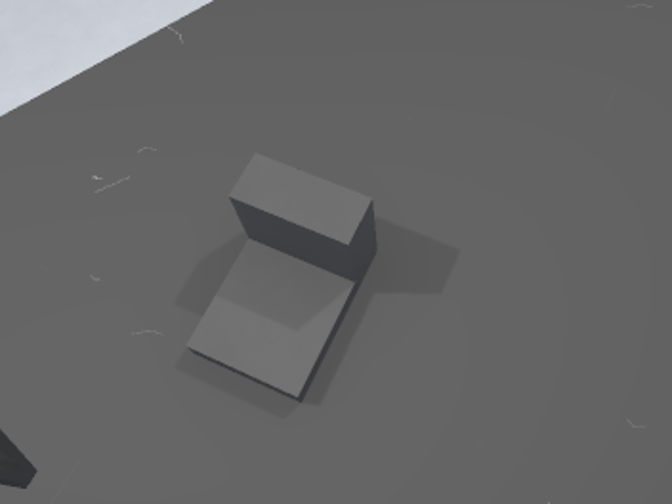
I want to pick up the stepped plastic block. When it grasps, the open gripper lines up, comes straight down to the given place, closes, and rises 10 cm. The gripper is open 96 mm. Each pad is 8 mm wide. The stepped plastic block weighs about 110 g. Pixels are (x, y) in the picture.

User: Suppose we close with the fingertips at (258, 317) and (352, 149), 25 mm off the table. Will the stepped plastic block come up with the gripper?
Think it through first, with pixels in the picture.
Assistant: Way in: clear.
The fingers overlap it by 31 mm from their tips.
Width at the pads: 23 mm
Once gripped, the pads press on it head-on.
Weight: about 110 g
Center of mass: (296, 258), 14 mm horizontally from the middle of where it's gripped
The pads can hold that.
Answer: Yes
